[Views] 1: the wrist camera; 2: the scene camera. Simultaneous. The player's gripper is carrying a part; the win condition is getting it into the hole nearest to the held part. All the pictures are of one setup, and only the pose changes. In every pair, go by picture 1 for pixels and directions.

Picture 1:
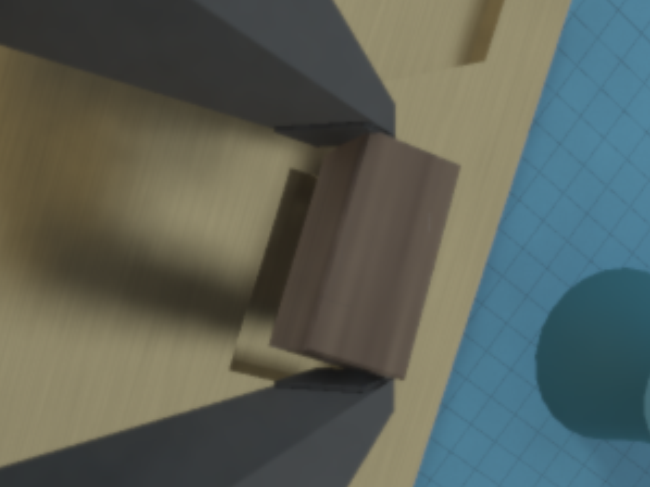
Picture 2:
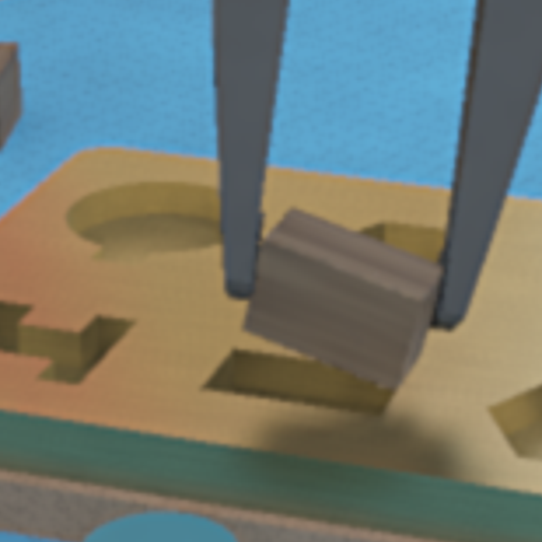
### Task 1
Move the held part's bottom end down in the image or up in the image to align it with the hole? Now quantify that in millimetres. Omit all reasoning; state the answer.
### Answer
Down, 5.8 mm
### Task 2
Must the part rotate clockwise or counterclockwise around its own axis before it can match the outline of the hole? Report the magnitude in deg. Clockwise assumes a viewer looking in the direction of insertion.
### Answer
Counterclockwise, 2°
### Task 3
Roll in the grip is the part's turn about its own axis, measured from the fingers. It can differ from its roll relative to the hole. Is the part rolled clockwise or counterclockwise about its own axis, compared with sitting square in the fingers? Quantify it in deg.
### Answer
Clockwise, 18°
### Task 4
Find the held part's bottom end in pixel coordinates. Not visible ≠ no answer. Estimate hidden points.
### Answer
(339, 263)

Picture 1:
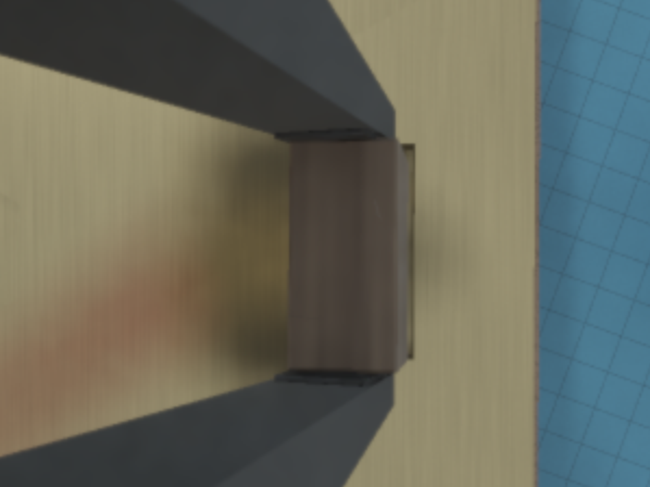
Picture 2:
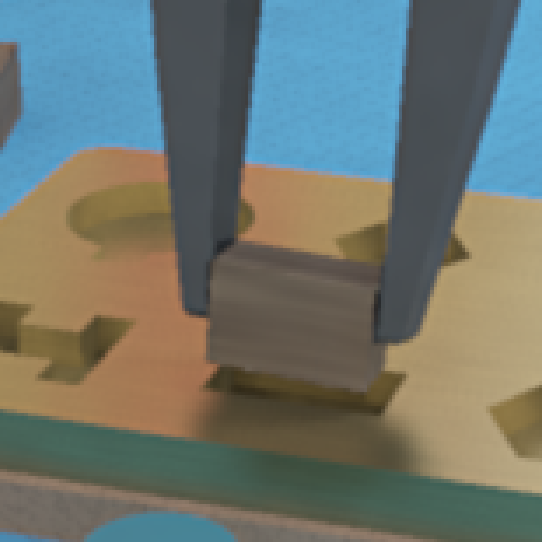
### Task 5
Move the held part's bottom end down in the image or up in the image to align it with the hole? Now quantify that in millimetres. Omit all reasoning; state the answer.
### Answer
Up, 1.9 mm
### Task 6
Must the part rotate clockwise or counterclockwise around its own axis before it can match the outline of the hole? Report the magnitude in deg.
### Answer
0°
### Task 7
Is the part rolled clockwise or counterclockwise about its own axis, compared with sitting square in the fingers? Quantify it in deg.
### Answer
0°
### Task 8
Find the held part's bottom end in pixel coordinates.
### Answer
(361, 261)

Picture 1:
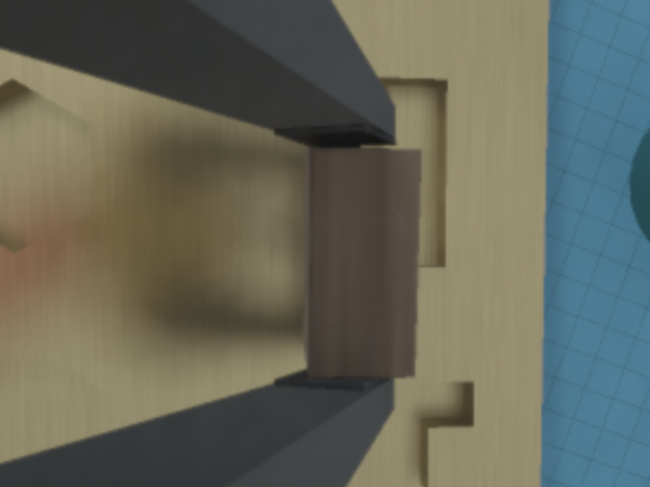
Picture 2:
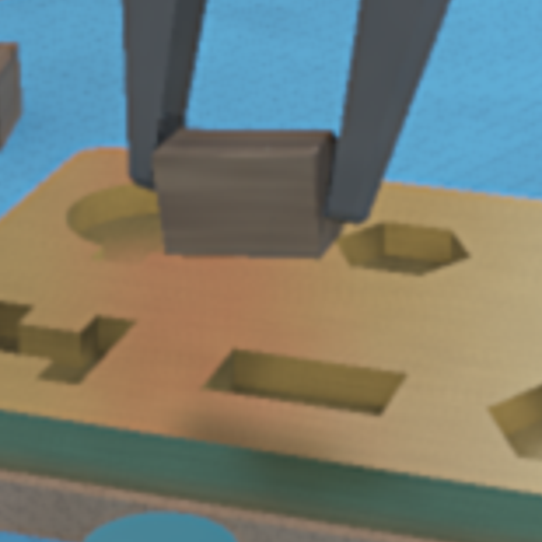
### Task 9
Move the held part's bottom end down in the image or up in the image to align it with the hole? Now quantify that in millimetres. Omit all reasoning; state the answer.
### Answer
Up, 15.9 mm
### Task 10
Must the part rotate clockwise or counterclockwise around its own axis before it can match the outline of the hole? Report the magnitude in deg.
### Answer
0°
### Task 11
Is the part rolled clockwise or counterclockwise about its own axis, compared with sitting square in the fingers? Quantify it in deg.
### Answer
0°
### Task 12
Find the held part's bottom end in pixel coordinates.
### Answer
(350, 246)

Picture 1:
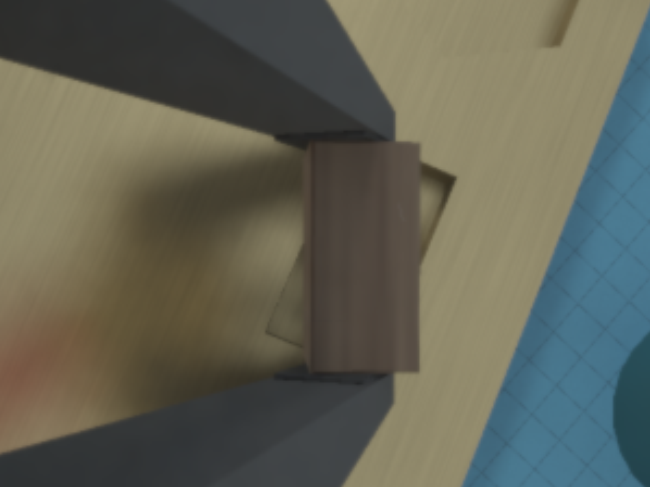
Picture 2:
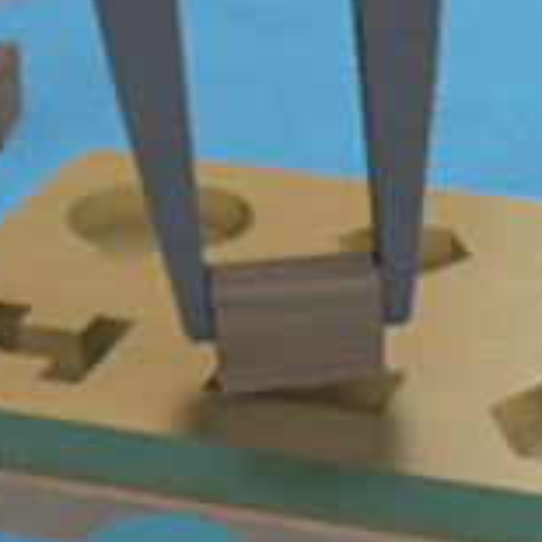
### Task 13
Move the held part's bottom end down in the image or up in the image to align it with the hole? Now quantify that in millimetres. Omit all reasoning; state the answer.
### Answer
Up, 0.9 mm
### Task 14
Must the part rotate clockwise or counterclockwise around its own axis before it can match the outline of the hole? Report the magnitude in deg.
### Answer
Clockwise, 23°
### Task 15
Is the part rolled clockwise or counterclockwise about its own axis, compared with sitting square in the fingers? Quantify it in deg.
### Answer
0°
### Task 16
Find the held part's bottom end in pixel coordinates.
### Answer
(349, 257)

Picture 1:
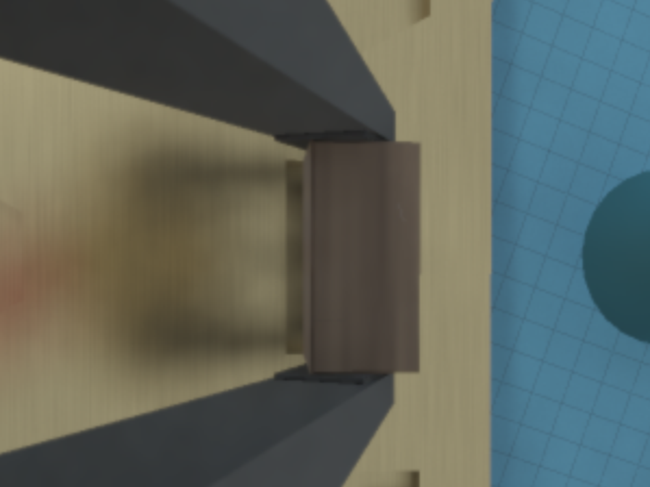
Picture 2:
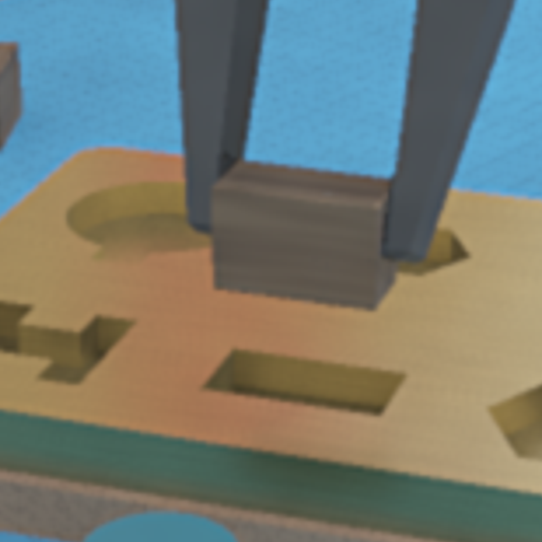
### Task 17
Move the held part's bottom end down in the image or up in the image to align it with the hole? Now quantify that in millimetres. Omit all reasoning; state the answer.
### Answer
0.0 mm
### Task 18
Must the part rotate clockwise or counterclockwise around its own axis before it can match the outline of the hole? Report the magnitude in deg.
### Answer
0°
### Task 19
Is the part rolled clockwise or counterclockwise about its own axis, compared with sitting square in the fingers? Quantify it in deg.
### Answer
0°
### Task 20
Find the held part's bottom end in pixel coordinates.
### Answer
(349, 257)

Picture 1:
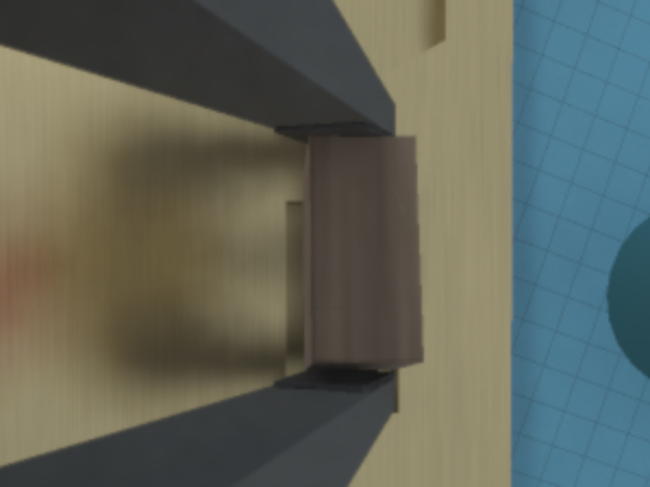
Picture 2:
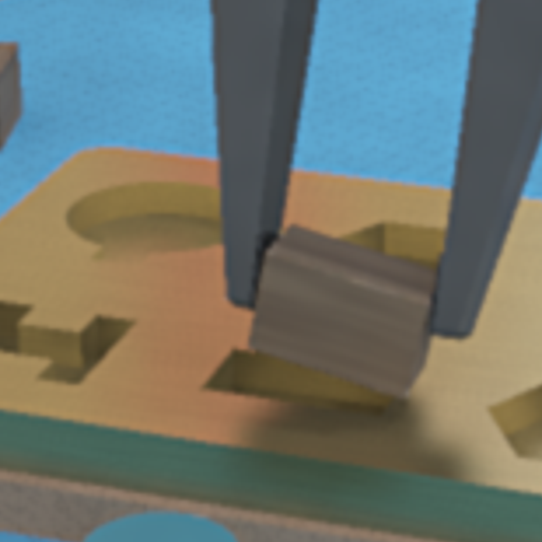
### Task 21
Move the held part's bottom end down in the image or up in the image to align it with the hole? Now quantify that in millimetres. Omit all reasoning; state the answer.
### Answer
Down, 7.5 mm
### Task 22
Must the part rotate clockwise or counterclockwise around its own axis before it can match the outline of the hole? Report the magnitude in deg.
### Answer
0°
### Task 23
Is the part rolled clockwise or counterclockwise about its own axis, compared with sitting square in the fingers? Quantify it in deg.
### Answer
0°
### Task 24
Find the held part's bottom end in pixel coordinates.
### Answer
(349, 271)
